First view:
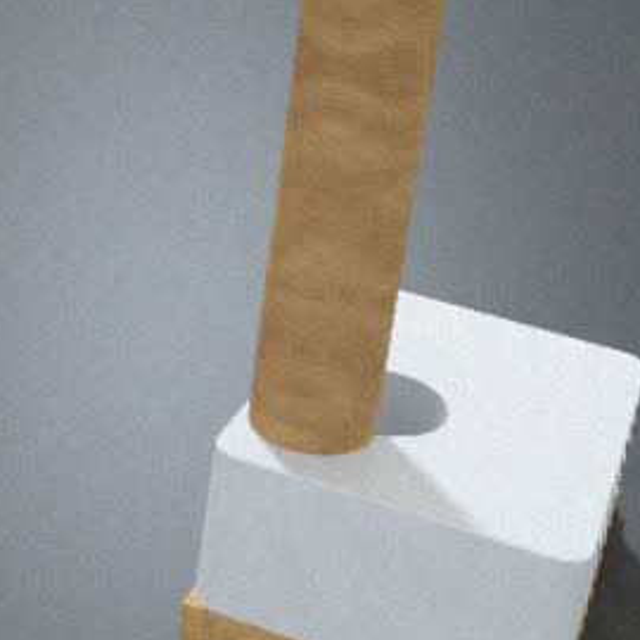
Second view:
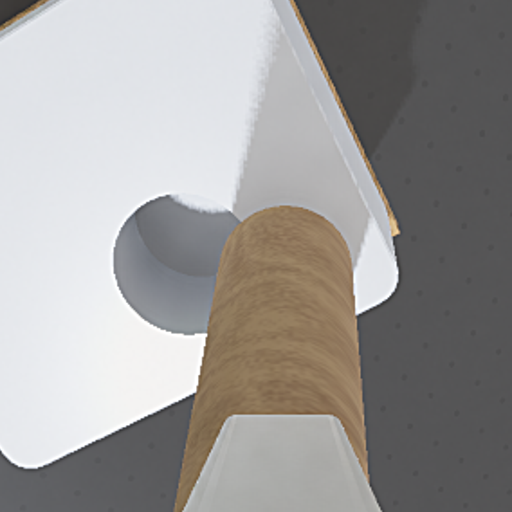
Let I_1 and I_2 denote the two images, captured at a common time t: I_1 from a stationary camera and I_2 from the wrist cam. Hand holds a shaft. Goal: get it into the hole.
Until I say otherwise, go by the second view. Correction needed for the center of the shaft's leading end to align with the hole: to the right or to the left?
Left

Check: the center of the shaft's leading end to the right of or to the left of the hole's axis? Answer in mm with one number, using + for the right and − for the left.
19

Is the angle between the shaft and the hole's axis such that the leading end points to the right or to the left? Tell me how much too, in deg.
0°

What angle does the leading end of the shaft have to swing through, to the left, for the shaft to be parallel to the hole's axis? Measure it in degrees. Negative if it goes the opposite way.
0

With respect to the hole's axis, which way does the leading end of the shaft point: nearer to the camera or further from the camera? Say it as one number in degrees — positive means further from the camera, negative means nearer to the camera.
-1

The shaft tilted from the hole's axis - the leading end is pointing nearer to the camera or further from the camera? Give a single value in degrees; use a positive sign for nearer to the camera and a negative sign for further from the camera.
1
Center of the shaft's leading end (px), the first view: [312, 421]
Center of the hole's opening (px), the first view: [382, 401]
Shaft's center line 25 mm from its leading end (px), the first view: [329, 305]
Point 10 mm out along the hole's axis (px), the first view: [390, 358]
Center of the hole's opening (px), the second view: [185, 266]
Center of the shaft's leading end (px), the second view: [285, 272]
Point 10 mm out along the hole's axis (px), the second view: [180, 285]
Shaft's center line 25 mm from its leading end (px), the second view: [282, 326]
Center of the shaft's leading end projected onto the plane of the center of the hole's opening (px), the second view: [285, 271]
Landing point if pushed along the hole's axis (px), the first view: [311, 423]

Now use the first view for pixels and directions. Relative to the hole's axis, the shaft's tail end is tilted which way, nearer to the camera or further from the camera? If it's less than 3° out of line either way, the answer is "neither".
neither
